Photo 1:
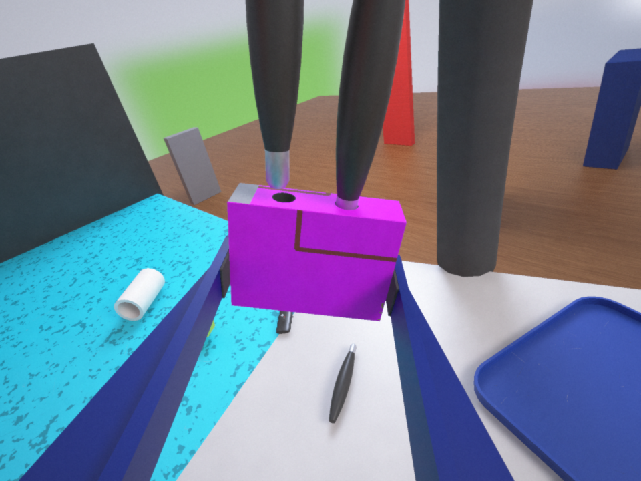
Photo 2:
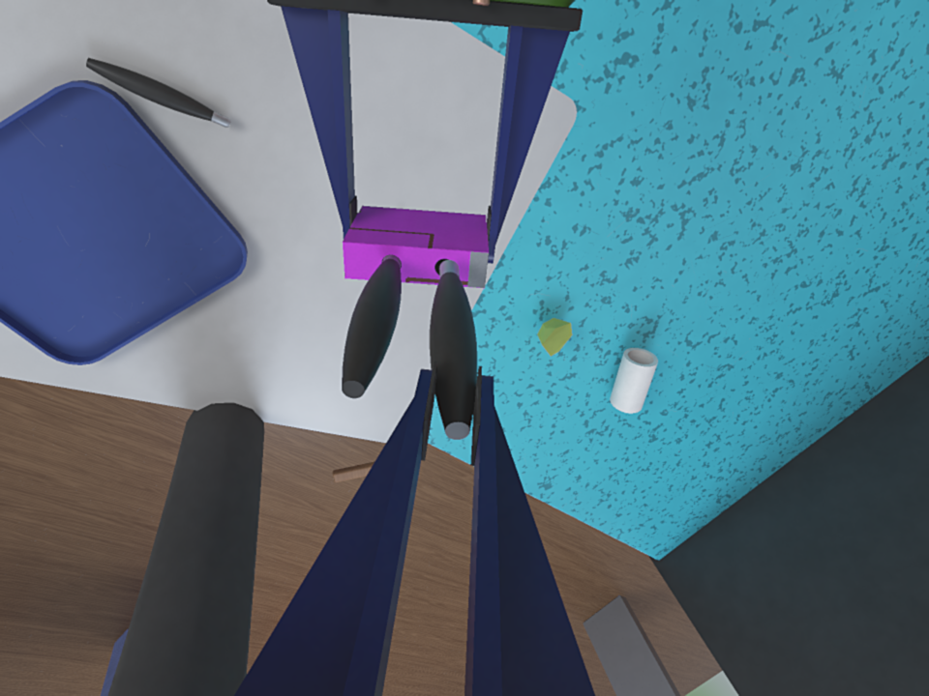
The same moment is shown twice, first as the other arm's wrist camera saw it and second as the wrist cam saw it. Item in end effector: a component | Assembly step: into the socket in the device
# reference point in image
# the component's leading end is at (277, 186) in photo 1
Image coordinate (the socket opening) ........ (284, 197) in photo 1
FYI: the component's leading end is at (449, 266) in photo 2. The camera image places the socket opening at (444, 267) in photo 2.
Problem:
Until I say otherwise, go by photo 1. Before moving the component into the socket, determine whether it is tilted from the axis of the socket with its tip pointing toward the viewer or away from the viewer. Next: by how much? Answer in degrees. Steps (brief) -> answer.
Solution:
If it were straight, the component would be seen about 67° from end-on
It's seen about 69° from end-on
Its rear end leans 69 - 67 = 2° away from the viewer, so its tip points toward the viewer
=> 2° toward

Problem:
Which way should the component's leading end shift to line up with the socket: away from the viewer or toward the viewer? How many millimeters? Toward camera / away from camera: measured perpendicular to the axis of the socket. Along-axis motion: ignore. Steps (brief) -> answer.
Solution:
Photo 1: tip at (277, 186), socket at (284, 197)
Photo 2: tip at (449, 266), socket at (444, 267)
Let g be the gap along the axis, d the offset away from photo 1's camera, and s the offset to the right in photo 1
s ≈ -2.0 mm
In photo 1 it looks 3.2 mm out along the axis: 0.91 g + 0.43 d = 3.2
In photo 2 it looks -0.8 mm out along the axis: 0.42 g + 0.89 d + 0.14 s = -0.8
Solving: g = 4.9 mm, d = -2.9 mm
=> 2.9 mm away

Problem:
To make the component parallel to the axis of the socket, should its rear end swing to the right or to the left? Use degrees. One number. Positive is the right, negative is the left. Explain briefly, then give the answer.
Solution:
Tip at (277, 186)
30 mm back along its center line: (276, 72)
If it were straight, that would be at (282, 73)
The difference has a component of 6.8 px to the left
At about 4.07 px/mm, that's 6.8 / 4.07 = 1.7 mm
Its rear end leans asin(1.7 / 30) = 3° that way, so its tip points to the right
=> 3
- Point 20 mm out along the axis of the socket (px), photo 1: (287, 131)
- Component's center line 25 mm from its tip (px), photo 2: (450, 302)
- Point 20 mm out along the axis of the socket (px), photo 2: (442, 293)
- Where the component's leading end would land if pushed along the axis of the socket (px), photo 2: (449, 260)
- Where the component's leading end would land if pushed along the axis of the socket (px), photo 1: (277, 201)
